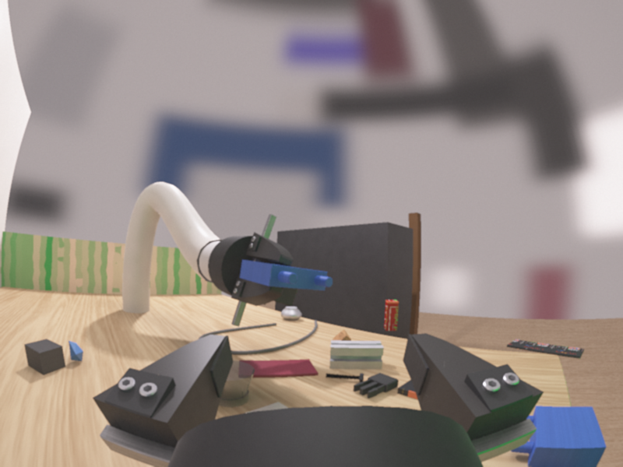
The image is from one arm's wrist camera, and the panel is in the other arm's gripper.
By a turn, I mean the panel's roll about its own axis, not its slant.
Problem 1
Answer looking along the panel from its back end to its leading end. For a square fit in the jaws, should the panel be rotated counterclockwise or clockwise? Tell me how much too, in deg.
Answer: counterclockwise, 12°
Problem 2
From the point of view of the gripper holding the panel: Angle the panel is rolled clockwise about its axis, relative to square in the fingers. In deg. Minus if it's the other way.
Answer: +12
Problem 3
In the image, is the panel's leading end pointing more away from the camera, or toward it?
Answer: toward
